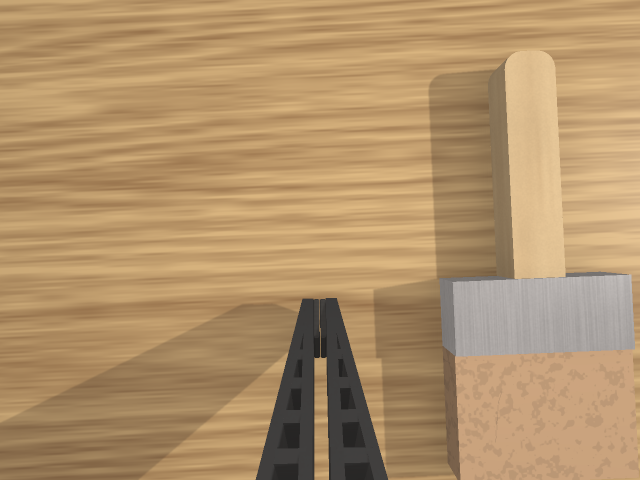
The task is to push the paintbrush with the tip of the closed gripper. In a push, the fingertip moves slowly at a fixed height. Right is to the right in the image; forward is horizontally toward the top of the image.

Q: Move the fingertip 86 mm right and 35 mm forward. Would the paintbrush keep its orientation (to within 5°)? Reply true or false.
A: false

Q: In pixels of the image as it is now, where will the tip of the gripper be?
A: (552, 214)

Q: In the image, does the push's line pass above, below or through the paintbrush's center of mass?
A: Above it

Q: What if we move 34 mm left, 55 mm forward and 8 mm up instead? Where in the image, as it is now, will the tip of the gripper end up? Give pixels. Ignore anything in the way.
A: (220, 154)
